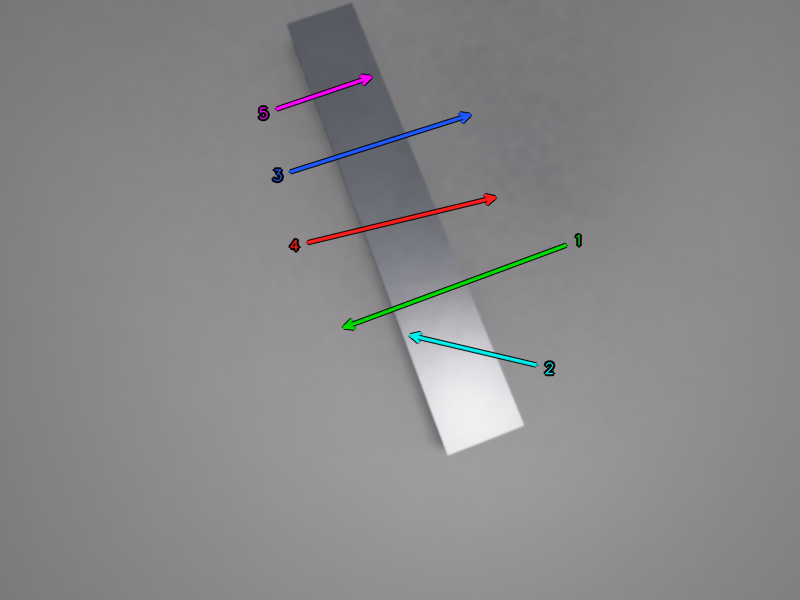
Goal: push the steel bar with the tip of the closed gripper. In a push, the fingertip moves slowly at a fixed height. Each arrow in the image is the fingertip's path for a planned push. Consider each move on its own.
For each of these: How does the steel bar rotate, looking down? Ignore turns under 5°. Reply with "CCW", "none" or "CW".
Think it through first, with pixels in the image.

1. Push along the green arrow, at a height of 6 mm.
Center of mass: [395, 214]
Path: [565, 245] to [344, 327]
Looking along the push, its line passes 40 mm left of the center of mass.
Pushing on the left turns it clockwise.
Answer: CW

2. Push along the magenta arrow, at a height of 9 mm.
Center of mass: [395, 214]
Path: [277, 108] to [370, 77]
Looking along the push, its line passes 67 mm left of the center of mass.
Pushing on the left turns it clockwise.
Answer: CW
